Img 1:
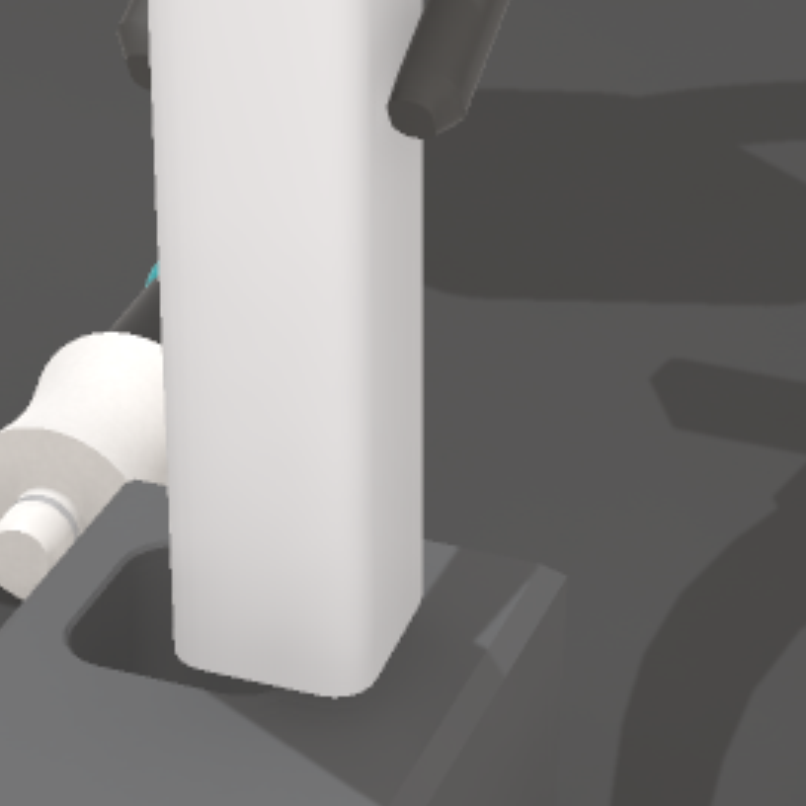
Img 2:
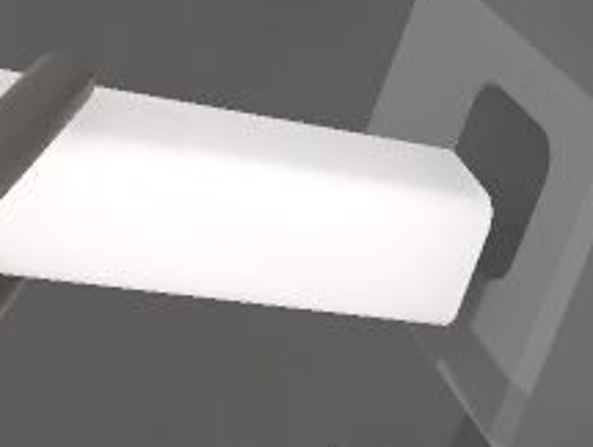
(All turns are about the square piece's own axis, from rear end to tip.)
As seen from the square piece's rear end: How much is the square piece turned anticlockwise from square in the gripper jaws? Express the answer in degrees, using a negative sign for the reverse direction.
0.8
